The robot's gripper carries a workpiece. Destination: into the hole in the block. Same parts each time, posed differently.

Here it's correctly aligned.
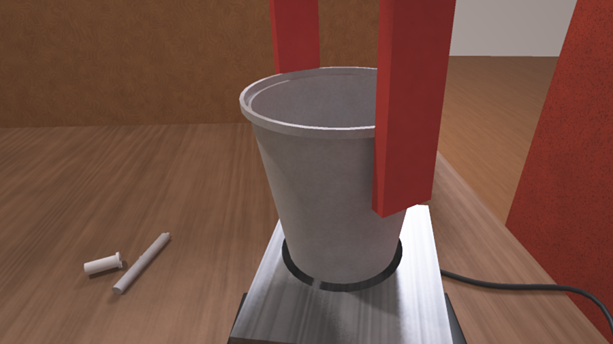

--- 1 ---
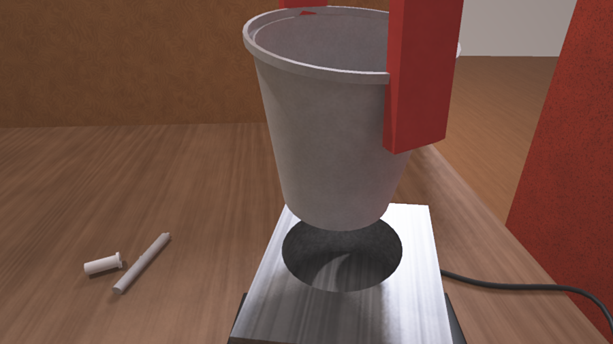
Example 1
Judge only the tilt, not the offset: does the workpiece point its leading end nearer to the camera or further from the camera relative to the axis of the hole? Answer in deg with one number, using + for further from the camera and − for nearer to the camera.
8
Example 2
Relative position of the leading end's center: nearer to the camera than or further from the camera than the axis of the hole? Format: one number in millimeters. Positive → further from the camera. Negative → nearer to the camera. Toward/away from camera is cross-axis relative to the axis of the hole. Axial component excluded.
6.9
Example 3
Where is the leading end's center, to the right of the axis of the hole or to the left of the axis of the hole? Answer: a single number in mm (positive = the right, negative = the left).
-1.5
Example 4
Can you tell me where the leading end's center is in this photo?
(336, 191)
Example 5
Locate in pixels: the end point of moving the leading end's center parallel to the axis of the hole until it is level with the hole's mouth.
(337, 230)

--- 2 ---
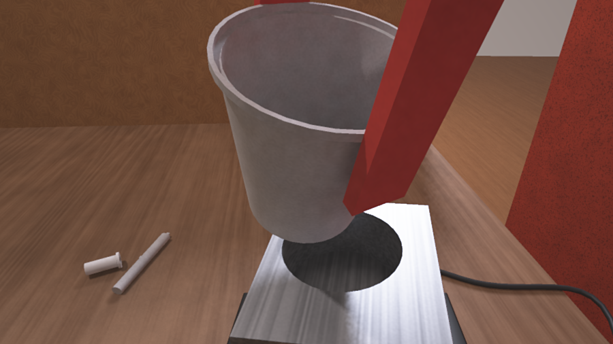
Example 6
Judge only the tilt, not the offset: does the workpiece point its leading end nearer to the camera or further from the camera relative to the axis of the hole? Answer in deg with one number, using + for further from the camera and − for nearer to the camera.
19
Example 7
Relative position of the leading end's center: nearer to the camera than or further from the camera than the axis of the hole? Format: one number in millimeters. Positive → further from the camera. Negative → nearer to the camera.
5.6
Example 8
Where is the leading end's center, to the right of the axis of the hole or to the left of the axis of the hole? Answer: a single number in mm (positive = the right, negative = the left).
-11.4
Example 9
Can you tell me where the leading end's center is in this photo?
(303, 195)
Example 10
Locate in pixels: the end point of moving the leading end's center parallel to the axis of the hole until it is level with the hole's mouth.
(306, 234)

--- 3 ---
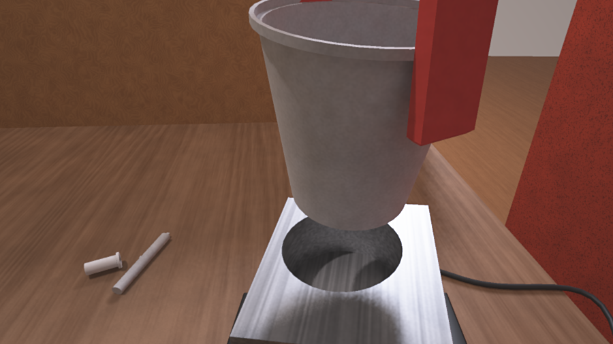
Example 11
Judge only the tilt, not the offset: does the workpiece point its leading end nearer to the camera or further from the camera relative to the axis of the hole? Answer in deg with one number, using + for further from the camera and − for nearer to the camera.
6
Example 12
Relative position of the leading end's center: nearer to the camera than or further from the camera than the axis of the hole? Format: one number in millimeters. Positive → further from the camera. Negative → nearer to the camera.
1.2
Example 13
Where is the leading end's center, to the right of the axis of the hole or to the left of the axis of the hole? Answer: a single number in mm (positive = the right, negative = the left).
2.2
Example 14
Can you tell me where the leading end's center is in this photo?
(349, 189)
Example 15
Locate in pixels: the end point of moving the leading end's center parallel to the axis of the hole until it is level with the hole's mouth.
(349, 242)

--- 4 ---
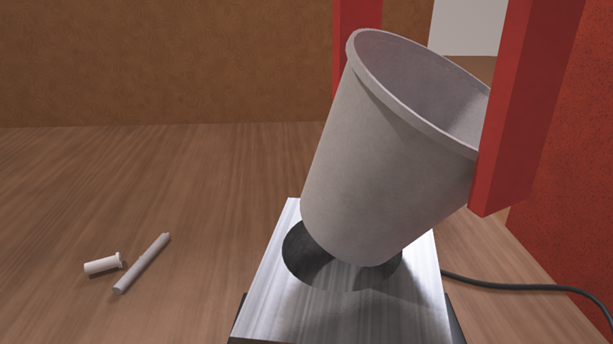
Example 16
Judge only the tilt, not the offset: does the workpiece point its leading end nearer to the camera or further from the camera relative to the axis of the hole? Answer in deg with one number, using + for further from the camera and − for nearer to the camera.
10
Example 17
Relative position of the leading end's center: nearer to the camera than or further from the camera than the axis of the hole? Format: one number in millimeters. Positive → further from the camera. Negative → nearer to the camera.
1.4
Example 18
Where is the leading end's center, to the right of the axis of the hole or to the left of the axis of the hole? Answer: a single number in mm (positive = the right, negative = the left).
2.5
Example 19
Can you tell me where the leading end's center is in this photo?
(349, 218)
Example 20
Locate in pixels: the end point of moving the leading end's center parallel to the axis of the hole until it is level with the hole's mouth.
(349, 241)

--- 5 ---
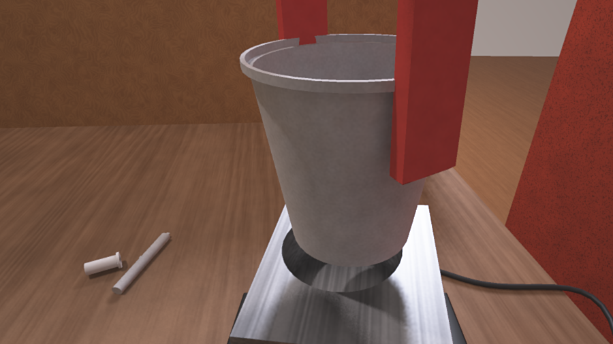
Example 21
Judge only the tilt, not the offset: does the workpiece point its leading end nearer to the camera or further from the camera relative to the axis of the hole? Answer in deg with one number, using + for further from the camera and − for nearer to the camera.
0
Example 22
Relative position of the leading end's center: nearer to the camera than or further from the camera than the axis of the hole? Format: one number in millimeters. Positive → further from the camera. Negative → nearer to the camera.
-4.6
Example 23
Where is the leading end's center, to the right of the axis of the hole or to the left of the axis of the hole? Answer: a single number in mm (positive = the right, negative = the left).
2.7
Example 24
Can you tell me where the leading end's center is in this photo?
(351, 225)
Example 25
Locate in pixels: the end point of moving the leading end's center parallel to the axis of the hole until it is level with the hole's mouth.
(350, 254)

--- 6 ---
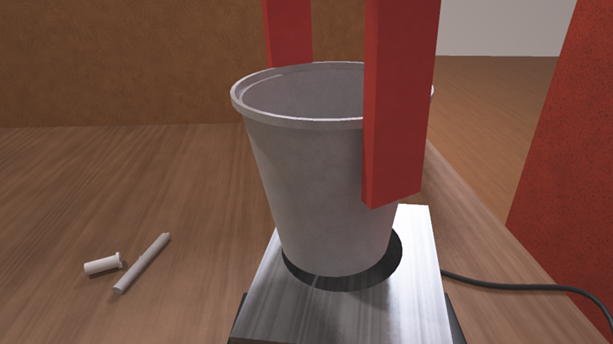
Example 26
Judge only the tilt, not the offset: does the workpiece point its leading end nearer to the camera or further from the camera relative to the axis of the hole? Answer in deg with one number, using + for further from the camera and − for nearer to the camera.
0
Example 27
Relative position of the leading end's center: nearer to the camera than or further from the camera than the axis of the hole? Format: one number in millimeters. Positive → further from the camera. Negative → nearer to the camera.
1.1
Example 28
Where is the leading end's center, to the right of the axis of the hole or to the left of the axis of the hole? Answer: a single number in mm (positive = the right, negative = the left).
-2.3
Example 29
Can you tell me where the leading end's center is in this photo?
(334, 237)
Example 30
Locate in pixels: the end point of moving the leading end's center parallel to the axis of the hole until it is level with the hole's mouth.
(334, 242)

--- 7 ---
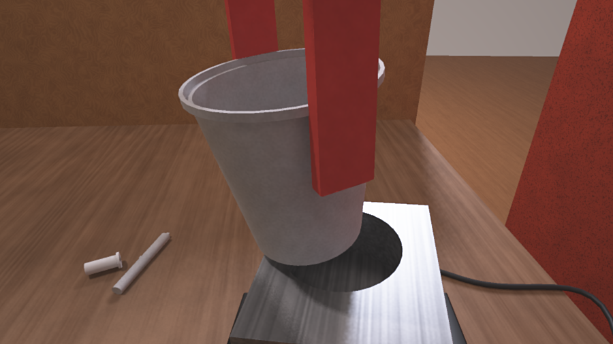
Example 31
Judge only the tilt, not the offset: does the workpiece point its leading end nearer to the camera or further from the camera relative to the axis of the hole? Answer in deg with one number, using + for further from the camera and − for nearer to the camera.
2
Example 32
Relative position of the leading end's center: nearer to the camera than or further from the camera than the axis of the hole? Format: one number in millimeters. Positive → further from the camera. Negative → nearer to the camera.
3.5
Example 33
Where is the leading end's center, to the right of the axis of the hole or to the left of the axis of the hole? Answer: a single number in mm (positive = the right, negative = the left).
-10.4
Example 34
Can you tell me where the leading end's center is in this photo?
(308, 225)
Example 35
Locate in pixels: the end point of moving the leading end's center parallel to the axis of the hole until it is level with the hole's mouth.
(309, 238)
